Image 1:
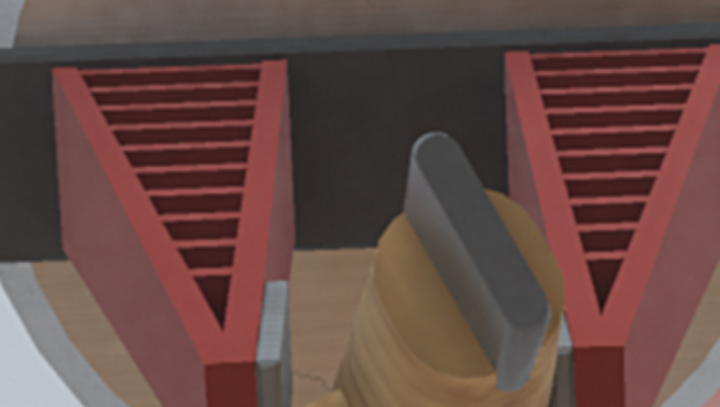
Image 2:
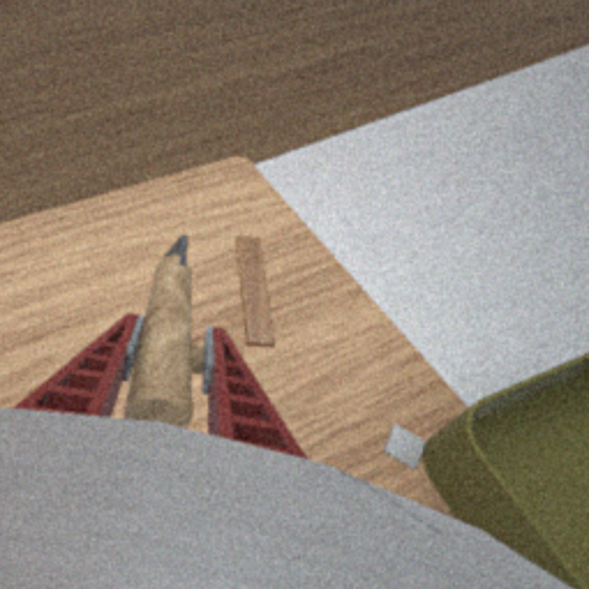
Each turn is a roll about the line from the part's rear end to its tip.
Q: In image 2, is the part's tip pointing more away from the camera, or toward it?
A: away
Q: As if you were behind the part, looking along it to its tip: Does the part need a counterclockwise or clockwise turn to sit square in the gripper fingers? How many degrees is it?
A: counterclockwise, 27 degrees
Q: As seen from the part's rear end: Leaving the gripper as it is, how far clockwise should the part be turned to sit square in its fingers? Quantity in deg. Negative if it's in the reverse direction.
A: -27
